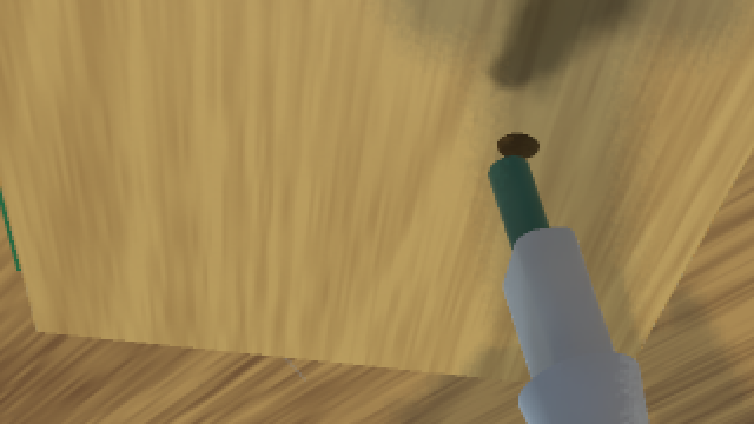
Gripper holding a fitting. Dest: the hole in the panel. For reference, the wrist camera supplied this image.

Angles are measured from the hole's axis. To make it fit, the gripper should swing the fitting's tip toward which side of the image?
Right
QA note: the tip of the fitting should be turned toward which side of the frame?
Right
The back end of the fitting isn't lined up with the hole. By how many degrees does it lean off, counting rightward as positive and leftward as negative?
+16°
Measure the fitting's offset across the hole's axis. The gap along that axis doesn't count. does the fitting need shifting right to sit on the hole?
yes
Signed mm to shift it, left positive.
-1.0 mm
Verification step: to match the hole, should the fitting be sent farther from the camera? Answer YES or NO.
YES
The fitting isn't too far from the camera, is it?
No, it isn't.
